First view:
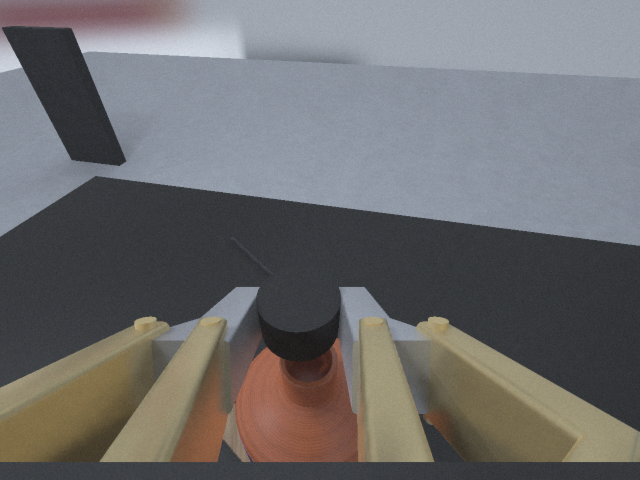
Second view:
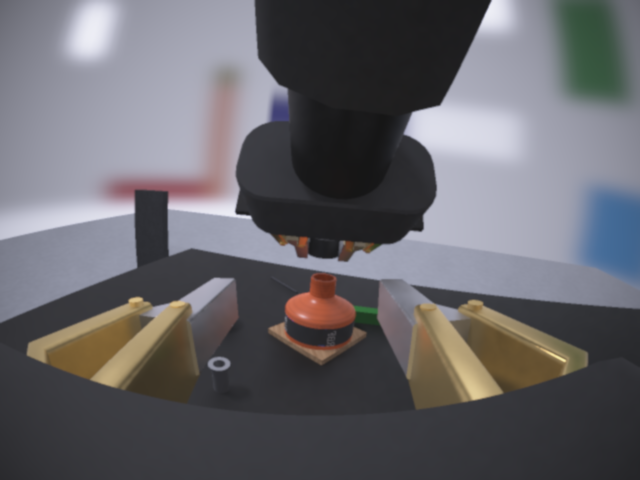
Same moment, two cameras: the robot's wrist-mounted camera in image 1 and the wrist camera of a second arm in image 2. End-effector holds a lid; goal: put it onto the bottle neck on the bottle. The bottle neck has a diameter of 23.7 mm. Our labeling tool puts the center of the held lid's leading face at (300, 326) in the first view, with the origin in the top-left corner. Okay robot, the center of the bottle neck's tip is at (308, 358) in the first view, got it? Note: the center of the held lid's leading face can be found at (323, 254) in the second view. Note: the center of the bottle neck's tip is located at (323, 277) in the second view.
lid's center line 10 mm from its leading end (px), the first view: (299, 308)
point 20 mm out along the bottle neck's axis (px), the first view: (307, 329)
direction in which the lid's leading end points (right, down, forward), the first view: [0.00, 0.76, 0.65]
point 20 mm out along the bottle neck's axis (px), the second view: (326, 256)
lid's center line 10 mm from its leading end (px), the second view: (324, 244)
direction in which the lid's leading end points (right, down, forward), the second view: [-0.09, 0.97, 0.21]
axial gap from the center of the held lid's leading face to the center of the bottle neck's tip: 22 mm
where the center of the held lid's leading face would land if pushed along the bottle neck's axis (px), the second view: (321, 277)
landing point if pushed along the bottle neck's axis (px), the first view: (301, 358)
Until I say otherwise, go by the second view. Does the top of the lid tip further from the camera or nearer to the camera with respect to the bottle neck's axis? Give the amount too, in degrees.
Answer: 0 degrees
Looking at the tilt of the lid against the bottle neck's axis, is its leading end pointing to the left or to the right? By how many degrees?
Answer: 0 degrees
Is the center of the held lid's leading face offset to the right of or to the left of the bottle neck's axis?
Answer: left
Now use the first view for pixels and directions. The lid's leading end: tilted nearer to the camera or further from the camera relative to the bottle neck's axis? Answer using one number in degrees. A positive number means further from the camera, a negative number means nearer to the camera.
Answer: 0
